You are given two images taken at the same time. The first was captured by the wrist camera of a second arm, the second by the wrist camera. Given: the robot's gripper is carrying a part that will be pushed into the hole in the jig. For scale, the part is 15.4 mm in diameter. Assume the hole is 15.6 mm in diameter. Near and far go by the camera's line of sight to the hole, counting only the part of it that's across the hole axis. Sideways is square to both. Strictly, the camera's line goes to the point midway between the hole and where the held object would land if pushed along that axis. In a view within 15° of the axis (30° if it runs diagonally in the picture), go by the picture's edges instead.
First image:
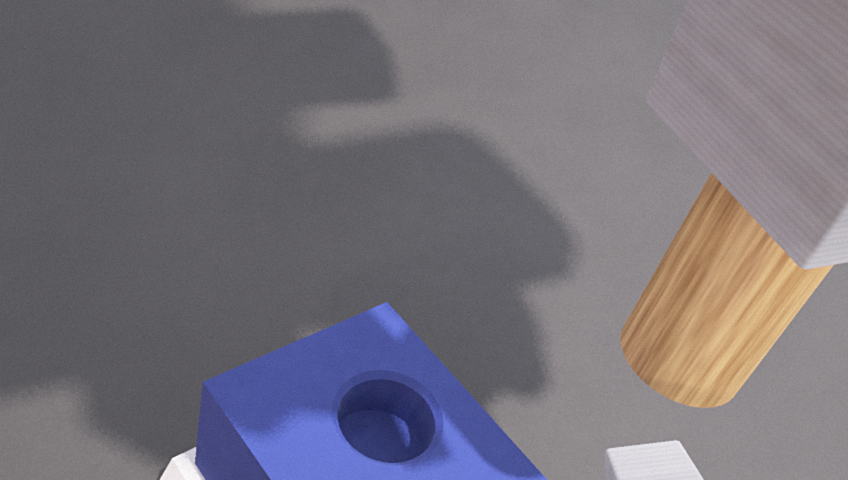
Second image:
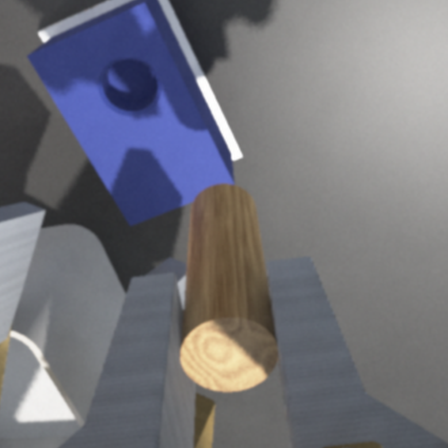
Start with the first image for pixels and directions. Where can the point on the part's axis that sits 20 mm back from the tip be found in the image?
[757, 238]
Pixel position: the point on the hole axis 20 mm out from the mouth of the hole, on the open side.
[417, 331]
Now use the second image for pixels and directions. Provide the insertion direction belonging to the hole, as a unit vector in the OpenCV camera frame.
[-0.03, -0.39, 0.92]
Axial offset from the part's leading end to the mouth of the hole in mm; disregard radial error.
35.3 mm
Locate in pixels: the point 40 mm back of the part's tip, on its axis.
[229, 347]
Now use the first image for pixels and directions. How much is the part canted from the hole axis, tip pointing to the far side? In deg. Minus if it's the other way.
-1
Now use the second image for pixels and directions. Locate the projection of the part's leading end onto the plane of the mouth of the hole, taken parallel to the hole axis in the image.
[221, 147]
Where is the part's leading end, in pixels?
[223, 212]
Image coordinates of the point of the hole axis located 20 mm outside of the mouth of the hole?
[117, 113]
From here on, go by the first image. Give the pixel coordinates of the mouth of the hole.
[388, 415]
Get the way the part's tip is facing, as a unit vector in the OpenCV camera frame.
[-0.23, 0.73, 0.64]
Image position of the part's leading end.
[679, 356]
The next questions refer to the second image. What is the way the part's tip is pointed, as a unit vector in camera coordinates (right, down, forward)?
[-0.03, -0.38, 0.93]
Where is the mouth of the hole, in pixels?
[129, 87]
